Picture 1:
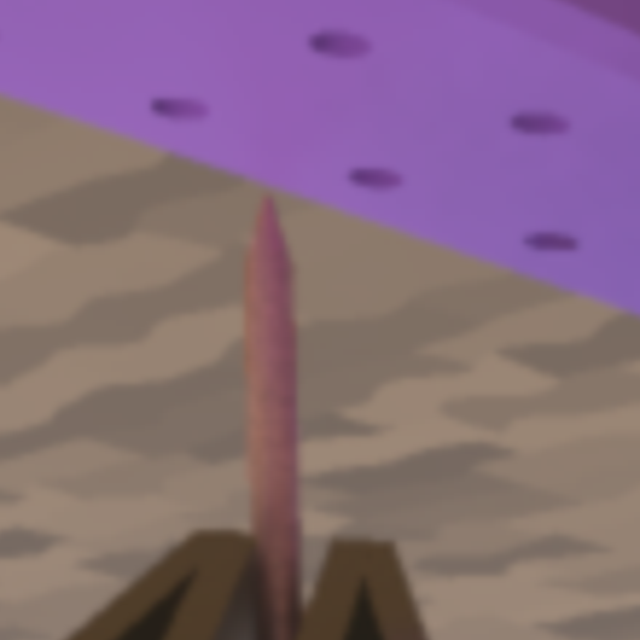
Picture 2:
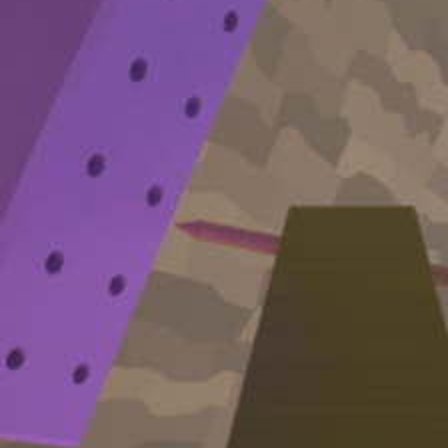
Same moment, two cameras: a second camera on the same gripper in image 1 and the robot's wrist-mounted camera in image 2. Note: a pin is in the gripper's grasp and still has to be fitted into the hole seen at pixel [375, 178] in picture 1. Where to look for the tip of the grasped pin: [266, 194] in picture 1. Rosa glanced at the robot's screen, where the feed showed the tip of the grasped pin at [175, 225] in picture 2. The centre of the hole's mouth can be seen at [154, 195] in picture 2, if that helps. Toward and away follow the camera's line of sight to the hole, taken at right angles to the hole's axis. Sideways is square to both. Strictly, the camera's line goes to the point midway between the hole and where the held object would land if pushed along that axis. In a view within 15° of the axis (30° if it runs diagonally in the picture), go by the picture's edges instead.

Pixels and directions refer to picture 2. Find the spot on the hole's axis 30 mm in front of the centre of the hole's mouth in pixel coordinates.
[334, 263]
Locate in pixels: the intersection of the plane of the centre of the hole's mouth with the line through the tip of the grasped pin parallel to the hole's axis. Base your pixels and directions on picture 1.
[267, 191]
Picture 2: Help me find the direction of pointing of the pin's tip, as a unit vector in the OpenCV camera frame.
[-0.88, -0.08, 0.47]
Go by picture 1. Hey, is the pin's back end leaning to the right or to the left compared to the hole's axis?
Right
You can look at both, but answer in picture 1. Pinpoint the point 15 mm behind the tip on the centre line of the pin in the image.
[273, 450]
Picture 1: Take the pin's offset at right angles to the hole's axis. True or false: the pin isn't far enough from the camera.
False
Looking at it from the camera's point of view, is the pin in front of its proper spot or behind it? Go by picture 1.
behind
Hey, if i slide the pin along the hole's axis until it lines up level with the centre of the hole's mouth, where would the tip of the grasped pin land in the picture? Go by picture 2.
[174, 224]
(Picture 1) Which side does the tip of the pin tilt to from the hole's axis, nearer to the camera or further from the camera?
Nearer
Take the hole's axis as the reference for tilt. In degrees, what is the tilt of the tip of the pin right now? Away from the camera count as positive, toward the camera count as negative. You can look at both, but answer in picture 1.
-4°
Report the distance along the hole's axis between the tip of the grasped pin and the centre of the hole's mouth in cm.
0.02 cm
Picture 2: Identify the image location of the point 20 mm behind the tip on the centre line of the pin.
[292, 249]
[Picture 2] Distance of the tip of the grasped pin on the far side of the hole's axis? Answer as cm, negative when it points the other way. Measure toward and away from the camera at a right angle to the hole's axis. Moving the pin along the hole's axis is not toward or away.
0.67
